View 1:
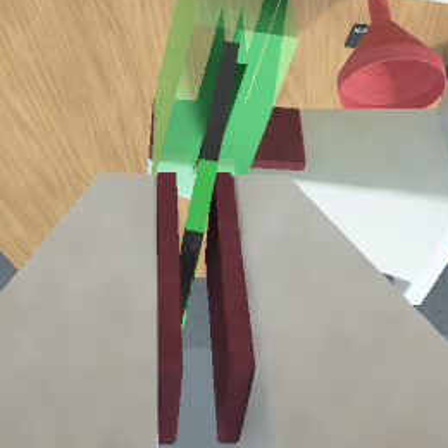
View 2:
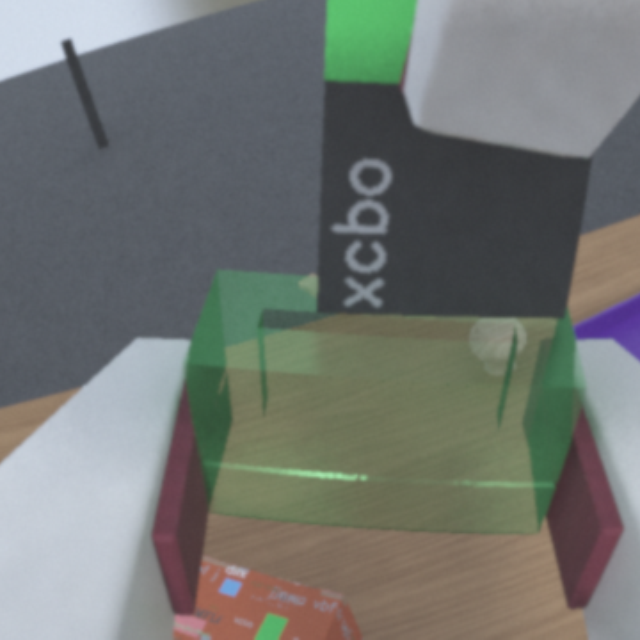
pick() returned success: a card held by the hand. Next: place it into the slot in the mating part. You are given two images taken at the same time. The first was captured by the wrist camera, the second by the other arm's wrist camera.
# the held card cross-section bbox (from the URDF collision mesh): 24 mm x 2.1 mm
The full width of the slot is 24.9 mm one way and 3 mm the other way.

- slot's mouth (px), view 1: (218, 123)
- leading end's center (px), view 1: (220, 106)
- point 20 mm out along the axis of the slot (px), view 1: (222, 232)
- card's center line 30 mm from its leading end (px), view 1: (184, 277)
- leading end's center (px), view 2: (442, 312)
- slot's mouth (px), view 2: (388, 326)
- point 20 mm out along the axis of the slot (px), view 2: (400, 137)
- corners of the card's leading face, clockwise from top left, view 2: (316, 303), (559, 309), (564, 319), (316, 314)
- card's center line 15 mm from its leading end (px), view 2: (458, 162)
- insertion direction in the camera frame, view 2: [-0.01, 0.87, 0.50]
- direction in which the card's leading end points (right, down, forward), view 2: [-0.04, 0.94, 0.34]
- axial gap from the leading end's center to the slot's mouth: 1 mm
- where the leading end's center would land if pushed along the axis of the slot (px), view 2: (440, 323)
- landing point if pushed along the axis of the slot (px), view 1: (220, 99)
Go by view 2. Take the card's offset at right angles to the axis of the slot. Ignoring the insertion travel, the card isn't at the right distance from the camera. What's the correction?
Bring it closer to the camera.
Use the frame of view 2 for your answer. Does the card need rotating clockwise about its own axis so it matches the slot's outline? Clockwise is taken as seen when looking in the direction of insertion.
yes
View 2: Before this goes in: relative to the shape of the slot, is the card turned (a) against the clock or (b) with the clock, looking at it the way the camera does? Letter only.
a
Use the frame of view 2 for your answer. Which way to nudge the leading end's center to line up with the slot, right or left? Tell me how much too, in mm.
left, 5 mm
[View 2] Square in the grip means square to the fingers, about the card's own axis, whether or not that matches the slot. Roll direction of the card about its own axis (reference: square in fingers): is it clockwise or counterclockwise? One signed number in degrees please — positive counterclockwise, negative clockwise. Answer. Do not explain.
-3
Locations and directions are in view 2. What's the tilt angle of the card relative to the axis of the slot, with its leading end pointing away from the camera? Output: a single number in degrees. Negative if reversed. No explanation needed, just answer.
-10
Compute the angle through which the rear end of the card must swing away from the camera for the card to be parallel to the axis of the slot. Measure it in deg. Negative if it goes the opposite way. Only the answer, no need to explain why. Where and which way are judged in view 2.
-10
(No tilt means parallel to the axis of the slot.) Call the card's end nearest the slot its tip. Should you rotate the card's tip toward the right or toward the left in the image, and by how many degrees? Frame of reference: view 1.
Toward the left, 10°
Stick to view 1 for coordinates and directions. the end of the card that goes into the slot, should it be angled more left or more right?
left
